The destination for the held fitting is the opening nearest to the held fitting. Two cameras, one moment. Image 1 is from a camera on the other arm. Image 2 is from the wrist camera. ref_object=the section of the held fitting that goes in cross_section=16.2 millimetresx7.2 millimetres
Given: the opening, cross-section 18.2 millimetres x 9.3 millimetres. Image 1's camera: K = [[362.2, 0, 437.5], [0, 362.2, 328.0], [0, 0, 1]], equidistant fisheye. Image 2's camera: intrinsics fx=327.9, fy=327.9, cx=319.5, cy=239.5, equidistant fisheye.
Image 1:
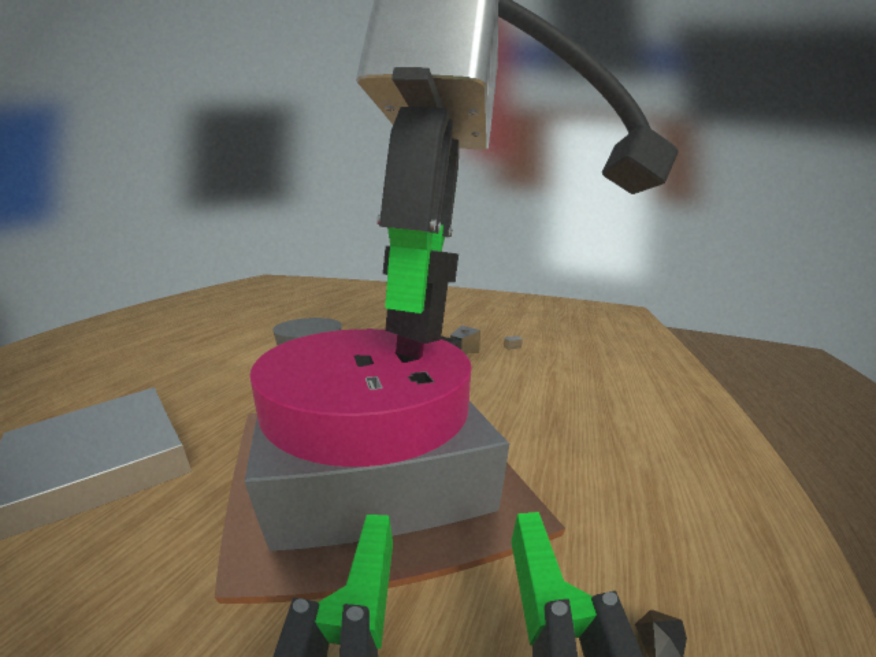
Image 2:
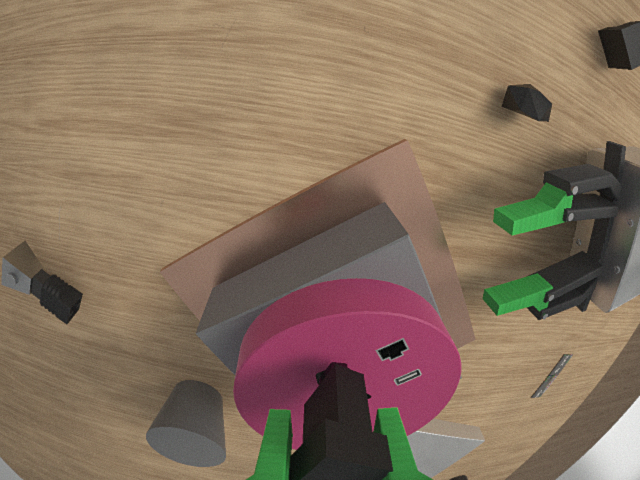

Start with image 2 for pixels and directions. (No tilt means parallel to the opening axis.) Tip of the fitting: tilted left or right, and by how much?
Right by 2.9°

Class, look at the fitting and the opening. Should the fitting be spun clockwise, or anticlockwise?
clockwise

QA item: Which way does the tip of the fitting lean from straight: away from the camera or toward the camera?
The tip leans 5.4° away from the camera.

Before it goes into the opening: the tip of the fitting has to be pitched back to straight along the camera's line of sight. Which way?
Toward the lens

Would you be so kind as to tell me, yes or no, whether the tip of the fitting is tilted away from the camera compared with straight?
Yes

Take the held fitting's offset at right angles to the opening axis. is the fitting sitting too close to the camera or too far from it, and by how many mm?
too close to the camera, 2 mm

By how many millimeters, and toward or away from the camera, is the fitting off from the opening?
2 mm toward the camera.

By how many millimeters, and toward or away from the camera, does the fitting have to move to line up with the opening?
2 mm away from the camera.
